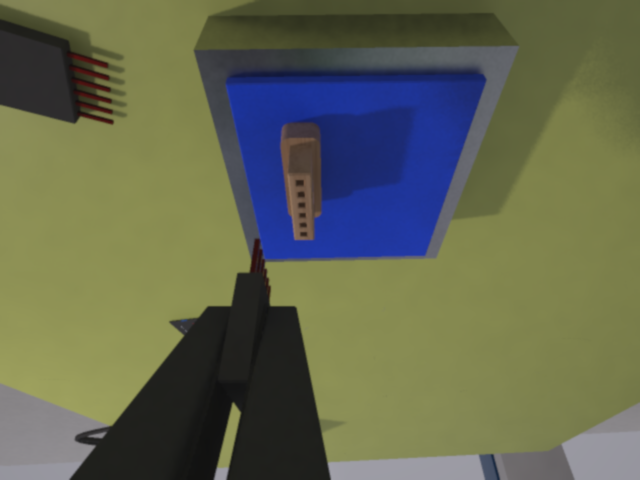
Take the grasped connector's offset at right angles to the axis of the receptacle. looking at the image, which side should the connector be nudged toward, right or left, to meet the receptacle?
right
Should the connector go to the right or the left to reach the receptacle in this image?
The right
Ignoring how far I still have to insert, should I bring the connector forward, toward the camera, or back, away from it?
I should bring it forward.
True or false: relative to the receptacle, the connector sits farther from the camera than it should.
True
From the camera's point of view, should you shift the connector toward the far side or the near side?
The near side
